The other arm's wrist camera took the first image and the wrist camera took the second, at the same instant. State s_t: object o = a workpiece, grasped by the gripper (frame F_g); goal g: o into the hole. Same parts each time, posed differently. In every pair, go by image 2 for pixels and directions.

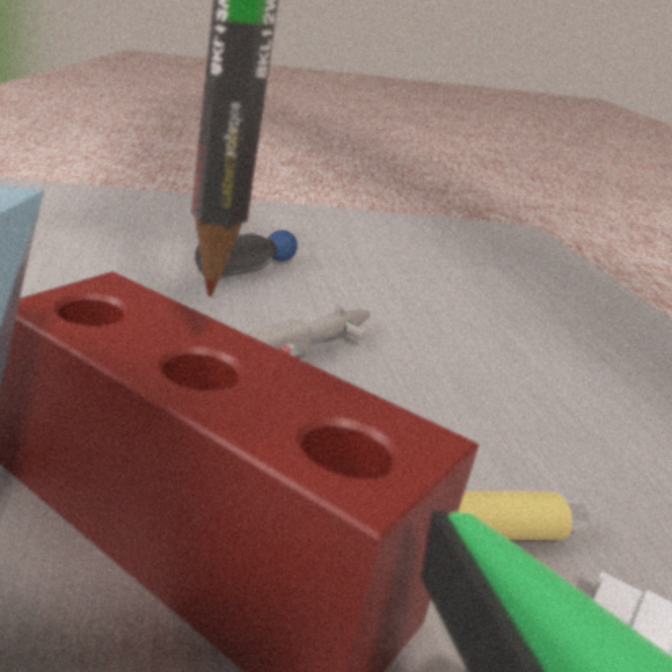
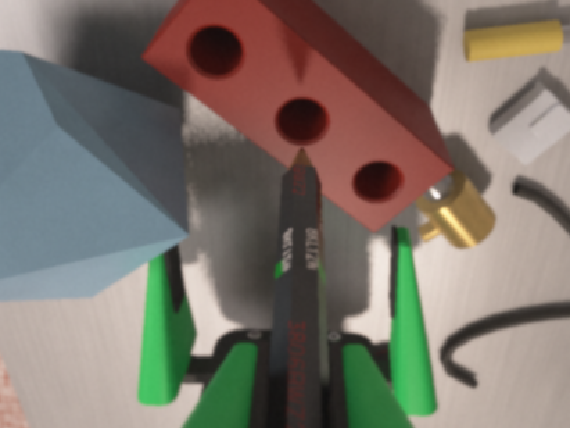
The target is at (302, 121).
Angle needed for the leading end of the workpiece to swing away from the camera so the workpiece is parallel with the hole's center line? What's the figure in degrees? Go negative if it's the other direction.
0
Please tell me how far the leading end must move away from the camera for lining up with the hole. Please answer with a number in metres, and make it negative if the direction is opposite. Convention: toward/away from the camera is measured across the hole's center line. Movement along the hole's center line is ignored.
0.0000
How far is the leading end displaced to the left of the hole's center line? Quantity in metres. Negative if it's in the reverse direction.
0.0000
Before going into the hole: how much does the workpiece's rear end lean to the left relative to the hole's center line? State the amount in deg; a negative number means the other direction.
0
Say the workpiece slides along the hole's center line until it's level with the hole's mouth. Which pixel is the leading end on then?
(302, 121)

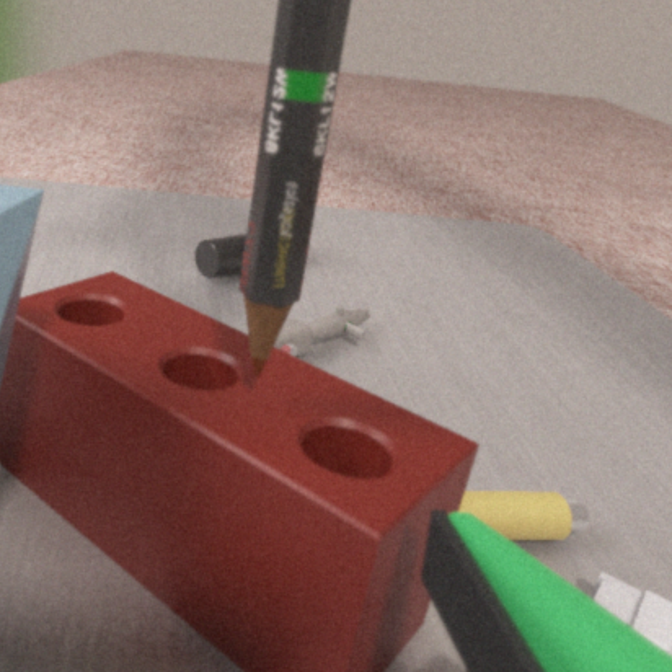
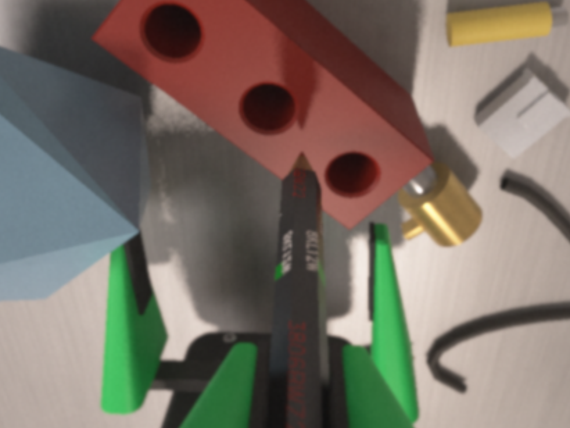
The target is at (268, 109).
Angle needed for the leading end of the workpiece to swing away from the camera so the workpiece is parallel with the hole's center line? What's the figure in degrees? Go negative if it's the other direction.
-1
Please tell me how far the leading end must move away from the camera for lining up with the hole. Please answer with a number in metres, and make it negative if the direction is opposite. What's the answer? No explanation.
-0.0100
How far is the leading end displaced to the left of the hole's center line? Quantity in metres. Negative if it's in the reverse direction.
-0.0098
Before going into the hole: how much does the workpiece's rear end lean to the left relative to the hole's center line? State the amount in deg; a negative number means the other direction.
0
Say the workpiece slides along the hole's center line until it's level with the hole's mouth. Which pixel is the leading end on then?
(302, 142)

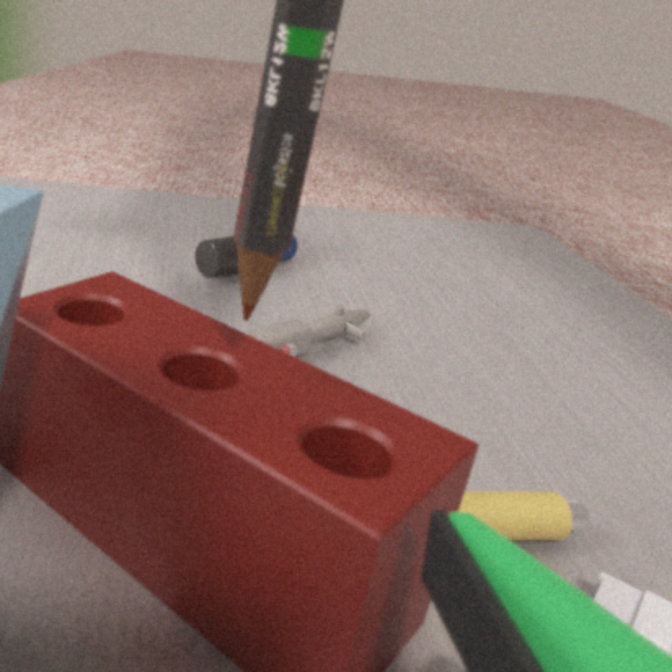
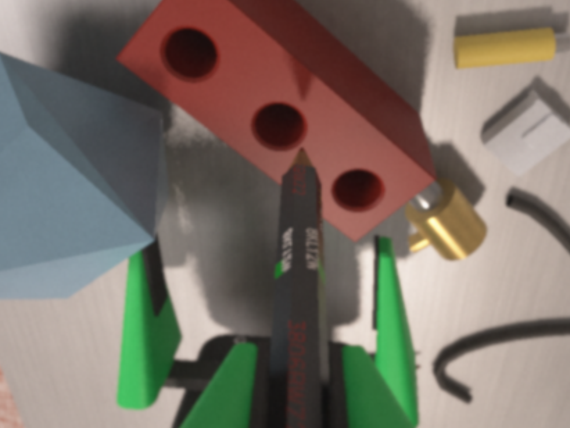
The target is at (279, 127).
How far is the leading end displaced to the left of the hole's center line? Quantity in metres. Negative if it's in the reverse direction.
-0.0072
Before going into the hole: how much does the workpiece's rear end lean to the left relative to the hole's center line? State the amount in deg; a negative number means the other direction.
-3
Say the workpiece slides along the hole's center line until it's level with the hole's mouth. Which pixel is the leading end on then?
(304, 128)
